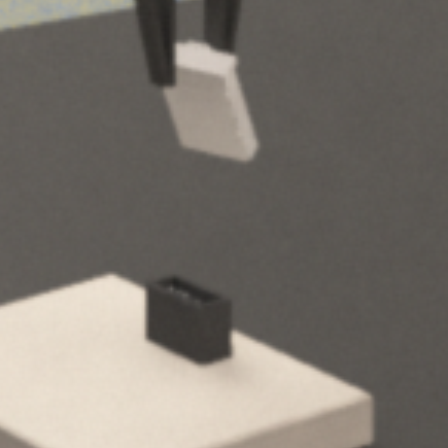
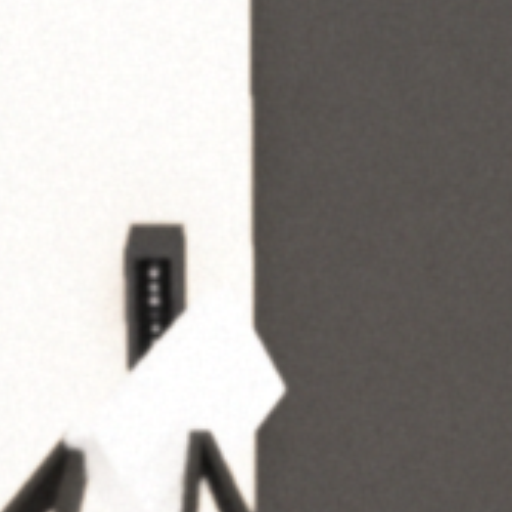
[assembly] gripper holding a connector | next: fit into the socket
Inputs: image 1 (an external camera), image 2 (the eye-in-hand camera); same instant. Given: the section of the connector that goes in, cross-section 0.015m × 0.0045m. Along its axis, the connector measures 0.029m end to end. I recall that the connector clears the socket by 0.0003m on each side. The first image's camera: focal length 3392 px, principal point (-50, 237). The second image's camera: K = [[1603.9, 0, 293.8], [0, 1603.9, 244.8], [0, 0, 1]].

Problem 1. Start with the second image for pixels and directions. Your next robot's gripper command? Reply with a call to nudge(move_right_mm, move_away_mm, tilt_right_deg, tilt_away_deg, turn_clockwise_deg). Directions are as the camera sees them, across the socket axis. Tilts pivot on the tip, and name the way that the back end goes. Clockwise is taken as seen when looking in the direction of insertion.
nudge(-11.8, 6.3, 26, -24, 24)
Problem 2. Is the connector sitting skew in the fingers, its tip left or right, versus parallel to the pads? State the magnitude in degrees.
right, 29 degrees
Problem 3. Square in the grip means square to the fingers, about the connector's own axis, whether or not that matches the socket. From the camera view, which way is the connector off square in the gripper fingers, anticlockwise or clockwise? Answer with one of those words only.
anticlockwise
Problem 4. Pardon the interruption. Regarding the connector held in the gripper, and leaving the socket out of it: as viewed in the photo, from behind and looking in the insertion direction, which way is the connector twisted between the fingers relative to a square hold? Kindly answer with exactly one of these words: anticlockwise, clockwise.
anticlockwise
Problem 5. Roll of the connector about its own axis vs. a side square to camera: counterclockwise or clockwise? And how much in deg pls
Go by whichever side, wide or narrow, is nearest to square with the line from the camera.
clockwise, 31 degrees
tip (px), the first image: (219, 146)
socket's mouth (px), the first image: (187, 290)
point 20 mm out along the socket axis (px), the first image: (186, 195)
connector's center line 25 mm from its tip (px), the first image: (195, 69)
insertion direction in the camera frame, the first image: [0.04, 0.94, 0.35]
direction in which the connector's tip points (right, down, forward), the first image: [0.25, 0.57, 0.78]
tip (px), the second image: (244, 341)
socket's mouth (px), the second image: (154, 312)
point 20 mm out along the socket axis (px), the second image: (144, 363)
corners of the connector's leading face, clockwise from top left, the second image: (201, 292), (230, 287), (286, 389), (257, 393)
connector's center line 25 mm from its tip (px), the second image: (134, 474)
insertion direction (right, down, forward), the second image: [-0.03, -0.28, 0.96]
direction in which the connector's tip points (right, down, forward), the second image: [0.46, -0.54, 0.71]
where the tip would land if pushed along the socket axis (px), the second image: (244, 276)
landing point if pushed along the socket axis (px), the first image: (221, 268)
